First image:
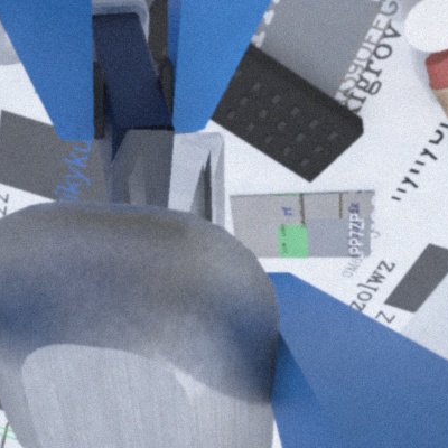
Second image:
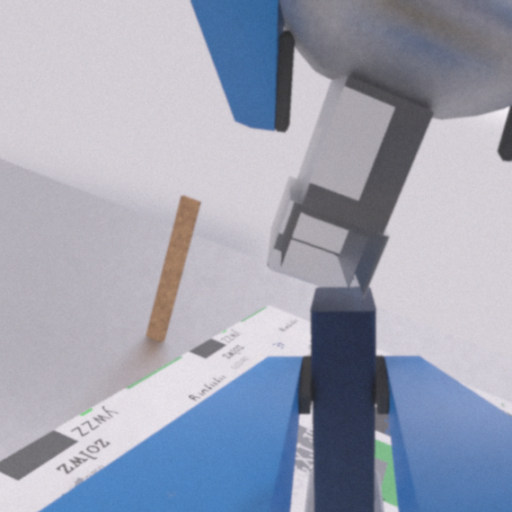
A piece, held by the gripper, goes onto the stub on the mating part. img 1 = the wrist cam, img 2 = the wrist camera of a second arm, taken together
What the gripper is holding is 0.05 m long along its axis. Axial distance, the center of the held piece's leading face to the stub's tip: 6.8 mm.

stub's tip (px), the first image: (141, 174)
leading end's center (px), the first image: (178, 197)
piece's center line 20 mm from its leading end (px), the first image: (156, 269)
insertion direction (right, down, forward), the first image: [-0.13, -0.69, 0.72]
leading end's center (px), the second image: (312, 261)
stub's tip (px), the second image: (343, 297)
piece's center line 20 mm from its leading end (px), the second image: (351, 157)
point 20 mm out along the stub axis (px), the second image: (342, 188)
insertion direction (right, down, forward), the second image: [0.01, 0.97, 0.24]
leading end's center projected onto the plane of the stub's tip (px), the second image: (312, 297)
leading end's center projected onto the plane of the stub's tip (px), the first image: (171, 173)
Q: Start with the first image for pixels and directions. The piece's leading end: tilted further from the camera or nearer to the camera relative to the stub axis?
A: further
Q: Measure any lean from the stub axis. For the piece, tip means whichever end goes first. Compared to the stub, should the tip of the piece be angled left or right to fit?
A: Left.
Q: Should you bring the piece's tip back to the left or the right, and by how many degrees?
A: The left, 19.3°
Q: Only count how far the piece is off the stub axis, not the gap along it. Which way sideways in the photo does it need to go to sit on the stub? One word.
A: left
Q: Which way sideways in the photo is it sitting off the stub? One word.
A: right
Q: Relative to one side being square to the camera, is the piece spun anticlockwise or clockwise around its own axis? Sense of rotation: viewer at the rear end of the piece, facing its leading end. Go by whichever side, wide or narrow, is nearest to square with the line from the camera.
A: anticlockwise
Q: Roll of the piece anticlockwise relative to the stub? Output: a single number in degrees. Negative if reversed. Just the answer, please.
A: 7.1
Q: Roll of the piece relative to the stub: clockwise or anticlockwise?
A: anticlockwise
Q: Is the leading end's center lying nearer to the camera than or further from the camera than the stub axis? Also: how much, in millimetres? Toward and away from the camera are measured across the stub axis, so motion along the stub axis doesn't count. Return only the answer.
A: 2 mm further
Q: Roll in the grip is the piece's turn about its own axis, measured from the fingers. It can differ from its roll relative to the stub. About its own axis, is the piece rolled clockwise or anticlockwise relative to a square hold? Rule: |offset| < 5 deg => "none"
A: anticlockwise
